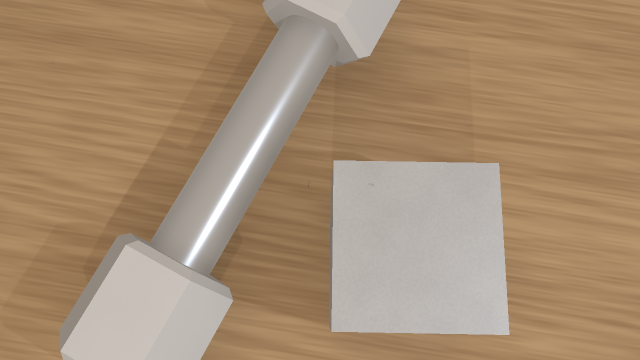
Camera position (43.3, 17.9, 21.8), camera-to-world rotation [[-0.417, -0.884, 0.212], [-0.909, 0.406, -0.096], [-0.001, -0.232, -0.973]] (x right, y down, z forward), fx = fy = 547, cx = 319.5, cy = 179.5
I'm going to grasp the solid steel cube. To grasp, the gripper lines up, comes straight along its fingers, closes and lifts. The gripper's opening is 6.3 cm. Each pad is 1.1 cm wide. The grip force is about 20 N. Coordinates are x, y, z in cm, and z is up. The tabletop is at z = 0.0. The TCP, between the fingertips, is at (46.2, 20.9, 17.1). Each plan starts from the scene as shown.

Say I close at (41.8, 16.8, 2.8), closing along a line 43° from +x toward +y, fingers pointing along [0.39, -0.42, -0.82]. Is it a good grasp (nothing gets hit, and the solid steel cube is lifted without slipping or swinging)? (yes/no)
no

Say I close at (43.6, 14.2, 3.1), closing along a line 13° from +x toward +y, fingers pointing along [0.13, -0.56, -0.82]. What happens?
A finger hits the solid steel cube on the way in.
